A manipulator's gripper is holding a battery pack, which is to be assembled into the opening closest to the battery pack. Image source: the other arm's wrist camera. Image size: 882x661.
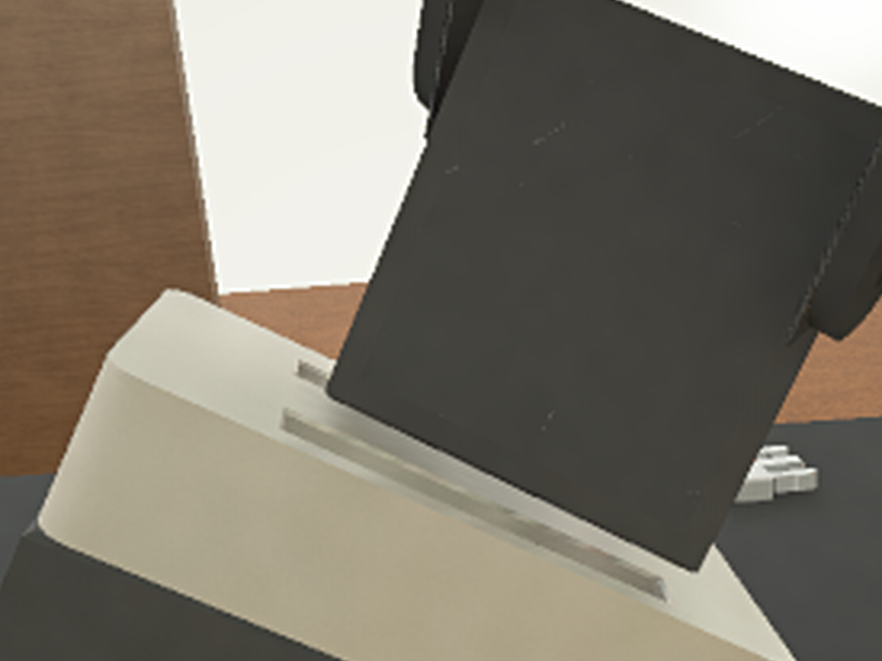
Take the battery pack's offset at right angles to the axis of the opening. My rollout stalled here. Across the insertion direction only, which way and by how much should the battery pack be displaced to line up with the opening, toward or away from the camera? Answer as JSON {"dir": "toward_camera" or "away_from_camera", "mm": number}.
{"dir": "toward_camera", "mm": 8}
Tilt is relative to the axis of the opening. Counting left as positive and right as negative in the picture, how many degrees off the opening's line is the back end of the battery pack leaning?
4°
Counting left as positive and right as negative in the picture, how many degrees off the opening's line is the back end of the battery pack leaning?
4°
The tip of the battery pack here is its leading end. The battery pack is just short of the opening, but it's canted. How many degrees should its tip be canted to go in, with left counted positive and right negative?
+4°
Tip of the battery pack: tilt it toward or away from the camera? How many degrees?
Away, 2°
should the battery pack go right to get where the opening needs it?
no
